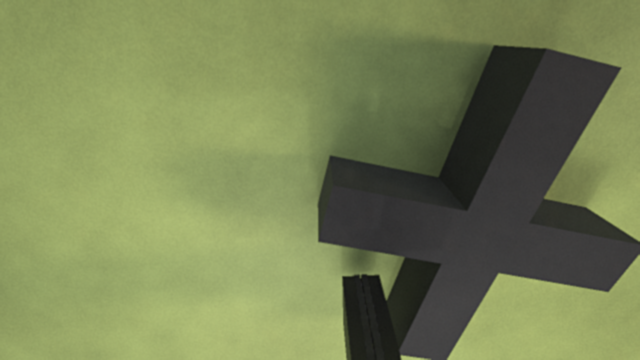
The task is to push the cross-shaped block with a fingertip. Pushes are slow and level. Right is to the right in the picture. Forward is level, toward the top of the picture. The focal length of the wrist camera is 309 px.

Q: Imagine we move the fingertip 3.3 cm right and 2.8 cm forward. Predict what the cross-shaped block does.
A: It slides along with almost no turn.
